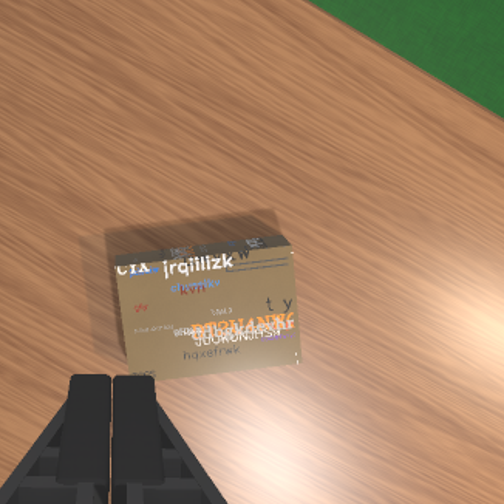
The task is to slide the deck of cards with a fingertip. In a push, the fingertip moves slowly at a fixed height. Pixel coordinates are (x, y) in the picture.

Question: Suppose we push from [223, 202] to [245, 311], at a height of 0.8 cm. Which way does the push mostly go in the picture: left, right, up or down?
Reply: down

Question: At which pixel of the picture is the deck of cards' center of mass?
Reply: [207, 308]

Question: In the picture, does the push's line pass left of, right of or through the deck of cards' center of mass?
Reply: Right of it

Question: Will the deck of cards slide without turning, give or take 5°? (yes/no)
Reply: no
